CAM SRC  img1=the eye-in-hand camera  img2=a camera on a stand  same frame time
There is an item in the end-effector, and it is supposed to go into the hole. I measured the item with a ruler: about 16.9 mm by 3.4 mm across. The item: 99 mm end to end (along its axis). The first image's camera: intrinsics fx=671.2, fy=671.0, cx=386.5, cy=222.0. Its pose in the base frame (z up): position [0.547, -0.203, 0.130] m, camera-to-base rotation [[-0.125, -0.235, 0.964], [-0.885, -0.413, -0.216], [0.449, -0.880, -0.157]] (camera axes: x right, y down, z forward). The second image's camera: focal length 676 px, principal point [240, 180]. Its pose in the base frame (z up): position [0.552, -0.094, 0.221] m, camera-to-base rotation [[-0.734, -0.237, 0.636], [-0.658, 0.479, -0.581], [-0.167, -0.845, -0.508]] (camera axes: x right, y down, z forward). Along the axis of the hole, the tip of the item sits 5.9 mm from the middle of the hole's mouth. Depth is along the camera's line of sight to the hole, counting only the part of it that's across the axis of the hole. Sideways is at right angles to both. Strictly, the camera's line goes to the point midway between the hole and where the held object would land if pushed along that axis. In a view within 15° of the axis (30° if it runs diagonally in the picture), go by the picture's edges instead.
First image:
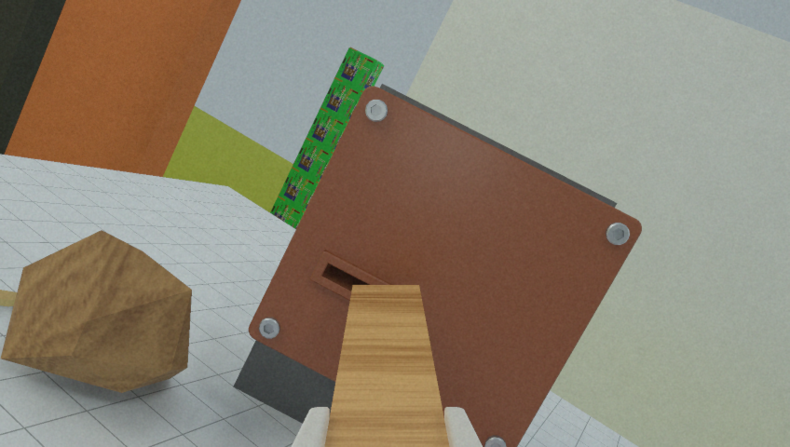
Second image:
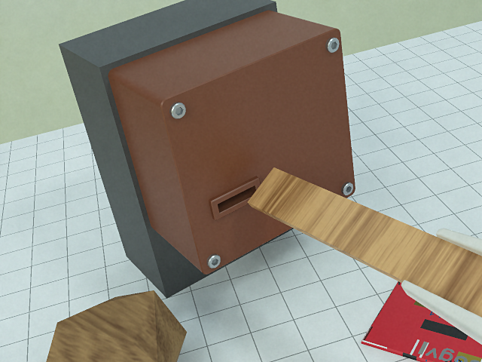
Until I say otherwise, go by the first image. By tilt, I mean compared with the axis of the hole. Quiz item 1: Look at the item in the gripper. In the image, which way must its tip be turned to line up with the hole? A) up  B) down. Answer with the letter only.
B
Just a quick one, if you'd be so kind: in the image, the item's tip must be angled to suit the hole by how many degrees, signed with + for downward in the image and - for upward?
+3°
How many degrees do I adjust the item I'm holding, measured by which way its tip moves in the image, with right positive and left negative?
6°
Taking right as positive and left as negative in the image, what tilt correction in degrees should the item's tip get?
6°
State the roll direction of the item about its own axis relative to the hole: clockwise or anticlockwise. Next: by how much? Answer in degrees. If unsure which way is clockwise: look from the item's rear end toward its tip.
anticlockwise, 27°
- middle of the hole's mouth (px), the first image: [353, 284]
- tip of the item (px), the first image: [386, 291]
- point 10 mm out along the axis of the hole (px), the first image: [347, 293]
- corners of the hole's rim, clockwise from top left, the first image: [327, 263], [386, 293], [379, 306], [321, 276]
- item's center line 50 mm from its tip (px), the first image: [386, 366]
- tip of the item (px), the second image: [262, 186]
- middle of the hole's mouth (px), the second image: [237, 199]
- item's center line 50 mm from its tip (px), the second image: [363, 234]
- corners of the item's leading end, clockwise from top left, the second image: [273, 167], [277, 172], [251, 206], [246, 202]
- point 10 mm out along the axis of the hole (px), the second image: [252, 209]
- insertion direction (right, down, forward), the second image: [-0.55, -0.35, 0.76]
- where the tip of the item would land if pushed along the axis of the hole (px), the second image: [253, 181]
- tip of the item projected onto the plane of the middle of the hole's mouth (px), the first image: [388, 286]
